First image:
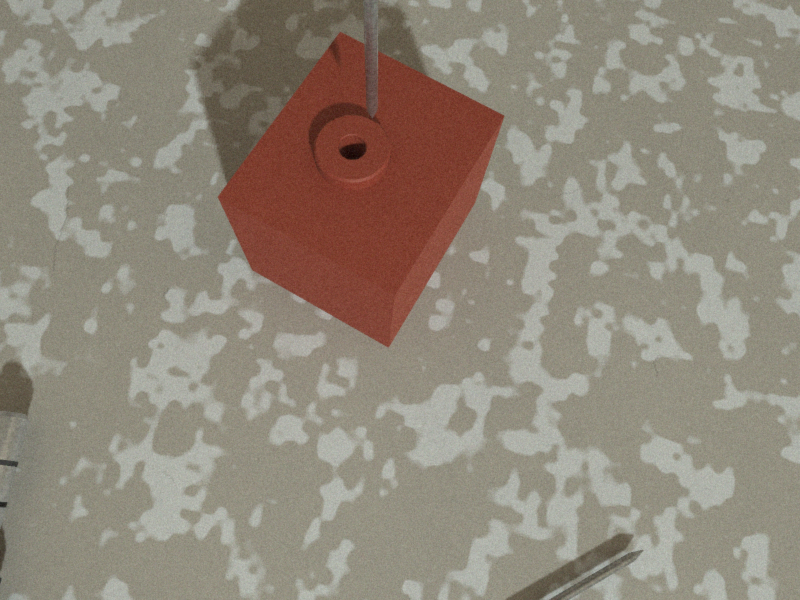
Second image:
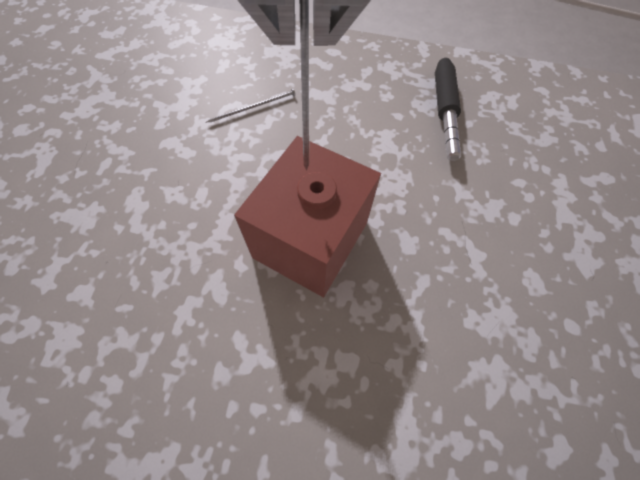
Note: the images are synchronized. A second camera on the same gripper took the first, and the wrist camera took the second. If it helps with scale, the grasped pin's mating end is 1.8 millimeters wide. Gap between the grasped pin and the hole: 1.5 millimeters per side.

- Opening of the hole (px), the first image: [352, 146]
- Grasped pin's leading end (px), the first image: [372, 117]
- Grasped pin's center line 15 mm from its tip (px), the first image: [371, 59]
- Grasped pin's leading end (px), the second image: [306, 170]
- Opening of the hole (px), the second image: [317, 187]
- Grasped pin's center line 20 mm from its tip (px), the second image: [305, 118]
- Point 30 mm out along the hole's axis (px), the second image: [317, 118]
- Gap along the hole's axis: 9.1 mm
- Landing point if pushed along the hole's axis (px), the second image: [307, 187]
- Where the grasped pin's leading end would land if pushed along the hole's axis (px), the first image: [371, 147]

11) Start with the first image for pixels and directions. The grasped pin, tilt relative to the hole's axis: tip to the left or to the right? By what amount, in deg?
1 degree right

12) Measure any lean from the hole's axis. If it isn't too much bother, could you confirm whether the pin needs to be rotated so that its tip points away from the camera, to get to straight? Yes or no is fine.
No

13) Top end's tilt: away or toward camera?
toward

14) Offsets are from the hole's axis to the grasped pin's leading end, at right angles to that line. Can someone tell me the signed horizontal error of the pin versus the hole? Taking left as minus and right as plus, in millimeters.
+3.4 mm

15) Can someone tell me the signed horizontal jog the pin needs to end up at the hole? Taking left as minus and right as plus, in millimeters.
-3.4 mm
